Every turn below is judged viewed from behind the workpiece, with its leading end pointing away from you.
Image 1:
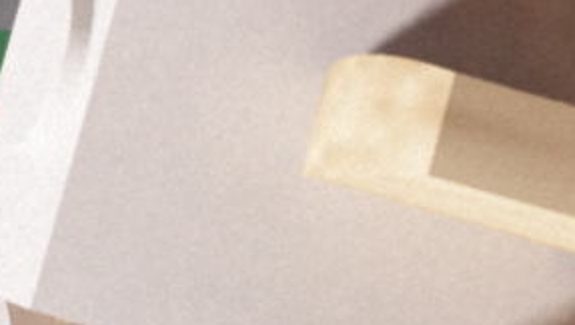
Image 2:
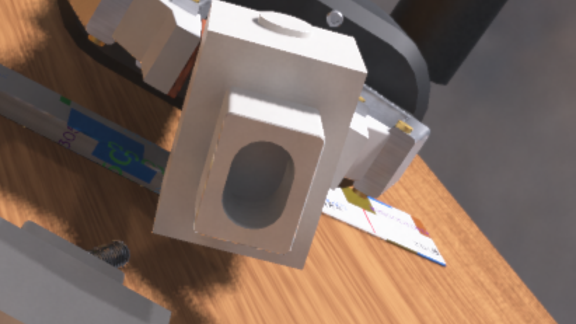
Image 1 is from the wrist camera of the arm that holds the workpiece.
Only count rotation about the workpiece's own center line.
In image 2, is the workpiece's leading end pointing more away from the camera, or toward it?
toward
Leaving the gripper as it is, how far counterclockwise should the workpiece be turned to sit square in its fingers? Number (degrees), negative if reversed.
16.0
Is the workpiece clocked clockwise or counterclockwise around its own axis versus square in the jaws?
clockwise
